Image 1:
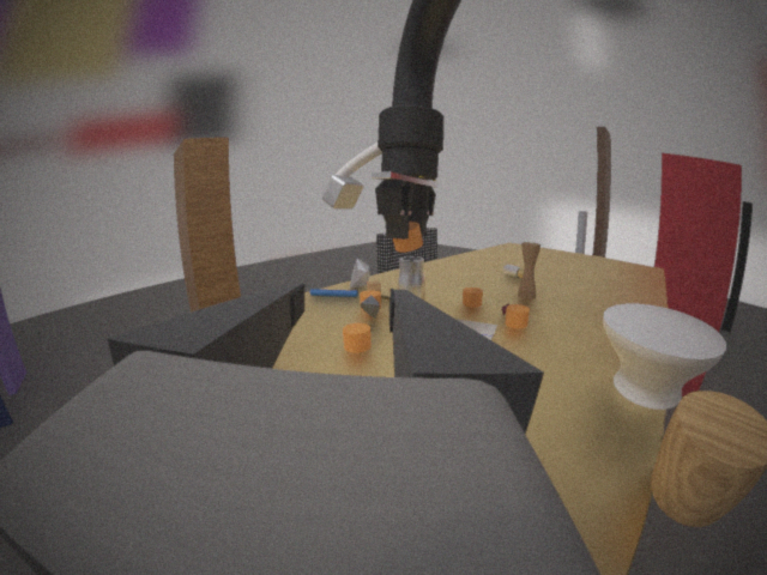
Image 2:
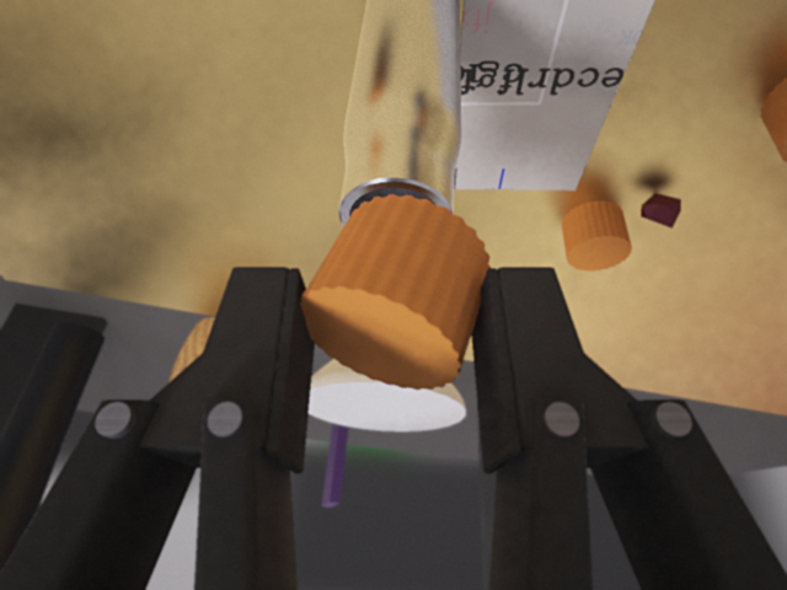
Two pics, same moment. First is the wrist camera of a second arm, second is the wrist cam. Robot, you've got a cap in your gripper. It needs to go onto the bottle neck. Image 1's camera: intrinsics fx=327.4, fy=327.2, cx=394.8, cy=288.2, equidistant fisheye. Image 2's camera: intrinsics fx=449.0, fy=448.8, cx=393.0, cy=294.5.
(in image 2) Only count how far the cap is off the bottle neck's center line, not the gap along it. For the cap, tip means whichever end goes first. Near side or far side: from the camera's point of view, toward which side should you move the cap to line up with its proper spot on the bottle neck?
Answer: Far side
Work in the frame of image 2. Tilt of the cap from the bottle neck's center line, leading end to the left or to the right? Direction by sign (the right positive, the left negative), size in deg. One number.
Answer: 17
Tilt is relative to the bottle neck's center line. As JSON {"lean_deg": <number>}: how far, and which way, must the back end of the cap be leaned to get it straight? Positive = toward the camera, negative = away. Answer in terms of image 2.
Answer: {"lean_deg": -6}
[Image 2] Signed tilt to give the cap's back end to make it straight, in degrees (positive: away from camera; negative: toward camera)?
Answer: +6°
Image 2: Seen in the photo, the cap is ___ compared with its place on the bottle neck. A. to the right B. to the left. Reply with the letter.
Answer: A
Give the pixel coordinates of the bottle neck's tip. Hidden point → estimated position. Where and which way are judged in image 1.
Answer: (411, 258)
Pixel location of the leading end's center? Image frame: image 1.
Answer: (409, 246)
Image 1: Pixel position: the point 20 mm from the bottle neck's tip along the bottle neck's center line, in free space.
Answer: (411, 240)
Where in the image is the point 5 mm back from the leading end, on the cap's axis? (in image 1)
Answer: (408, 241)
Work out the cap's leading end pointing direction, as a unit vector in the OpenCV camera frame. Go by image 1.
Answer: [0.24, 0.85, 0.47]
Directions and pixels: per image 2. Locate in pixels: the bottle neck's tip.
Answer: (395, 221)
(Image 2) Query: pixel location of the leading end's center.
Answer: (415, 255)
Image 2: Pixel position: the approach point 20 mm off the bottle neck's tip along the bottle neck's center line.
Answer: (389, 297)
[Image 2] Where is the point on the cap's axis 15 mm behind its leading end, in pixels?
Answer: (389, 313)
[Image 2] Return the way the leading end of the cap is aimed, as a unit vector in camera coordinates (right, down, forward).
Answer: [0.35, -0.76, 0.55]
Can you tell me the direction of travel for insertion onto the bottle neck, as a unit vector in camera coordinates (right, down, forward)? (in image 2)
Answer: [0.07, -0.86, 0.50]
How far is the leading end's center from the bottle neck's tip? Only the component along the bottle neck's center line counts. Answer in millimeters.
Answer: 12.8 mm
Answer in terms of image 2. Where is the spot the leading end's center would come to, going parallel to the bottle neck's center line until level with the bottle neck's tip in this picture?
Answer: (418, 206)
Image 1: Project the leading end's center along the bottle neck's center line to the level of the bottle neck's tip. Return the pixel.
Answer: (409, 257)
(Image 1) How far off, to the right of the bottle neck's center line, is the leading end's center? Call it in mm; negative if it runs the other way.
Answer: -2.5
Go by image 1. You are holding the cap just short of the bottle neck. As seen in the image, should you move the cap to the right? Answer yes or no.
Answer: Yes
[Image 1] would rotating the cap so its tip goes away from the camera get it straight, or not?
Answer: no
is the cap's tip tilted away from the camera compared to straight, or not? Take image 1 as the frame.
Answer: yes
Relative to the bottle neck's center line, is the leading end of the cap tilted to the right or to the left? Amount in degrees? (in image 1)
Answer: 12° right
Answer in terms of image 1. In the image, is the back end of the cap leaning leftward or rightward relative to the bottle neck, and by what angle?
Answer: Leftward, 12°
